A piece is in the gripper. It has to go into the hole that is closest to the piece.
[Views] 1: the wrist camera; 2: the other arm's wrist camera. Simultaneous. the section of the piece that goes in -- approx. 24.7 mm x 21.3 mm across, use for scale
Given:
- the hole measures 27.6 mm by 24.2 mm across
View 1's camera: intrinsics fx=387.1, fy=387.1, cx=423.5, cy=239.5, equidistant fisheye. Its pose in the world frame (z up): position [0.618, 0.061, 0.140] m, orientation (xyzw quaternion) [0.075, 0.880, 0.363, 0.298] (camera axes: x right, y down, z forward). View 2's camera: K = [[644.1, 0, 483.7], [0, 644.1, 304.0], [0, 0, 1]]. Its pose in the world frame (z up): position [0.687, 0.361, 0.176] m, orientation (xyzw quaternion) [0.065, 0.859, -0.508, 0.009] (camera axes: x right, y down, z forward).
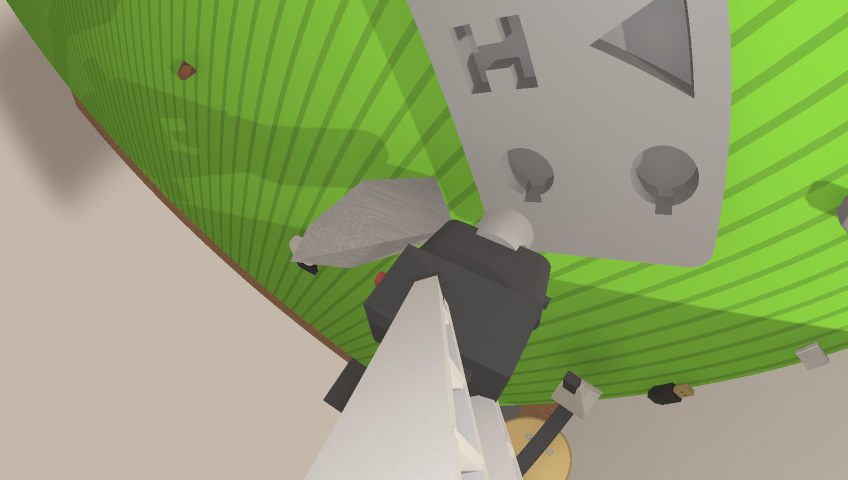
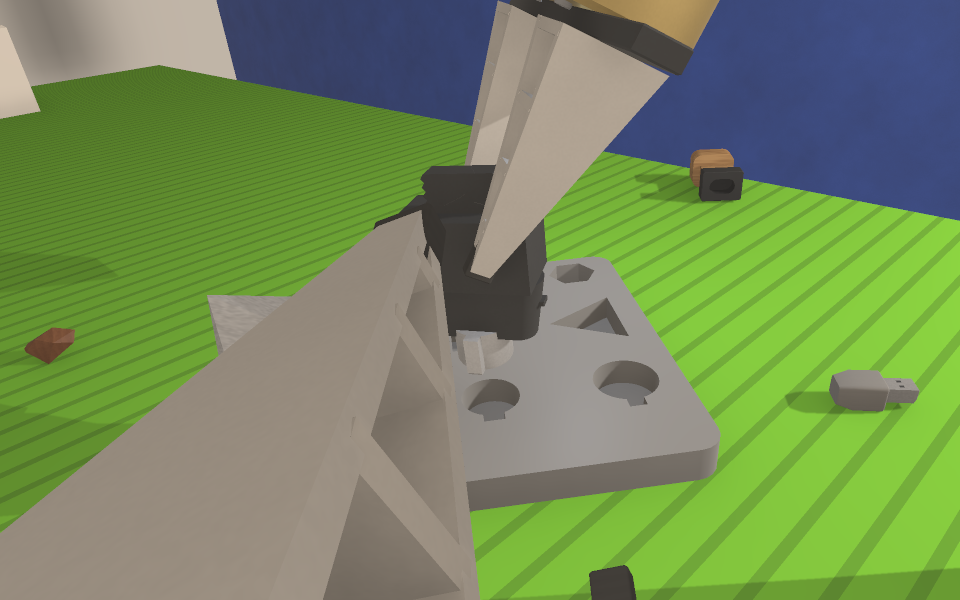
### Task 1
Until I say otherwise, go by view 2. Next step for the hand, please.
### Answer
Twist the piece 23 degrees counterclockwise, as seen from its back end. Shift the piece 7 mm farther from the camera. Then push it straight in.
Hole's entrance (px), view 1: (525, 172)
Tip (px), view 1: (508, 227)
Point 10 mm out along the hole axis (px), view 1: (518, 187)
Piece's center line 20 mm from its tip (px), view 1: (487, 265)
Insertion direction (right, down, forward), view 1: [0.47, -0.68, 0.56]
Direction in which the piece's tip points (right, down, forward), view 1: [0.50, -0.68, 0.54]
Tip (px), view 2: (486, 354)
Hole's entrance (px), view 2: (490, 396)
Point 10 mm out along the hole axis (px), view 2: (488, 376)
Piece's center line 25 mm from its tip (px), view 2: (478, 297)
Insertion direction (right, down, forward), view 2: [0.08, 0.87, 0.48]
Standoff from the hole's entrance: 26 mm
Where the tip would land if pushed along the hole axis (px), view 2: (491, 407)
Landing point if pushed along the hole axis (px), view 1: (528, 187)
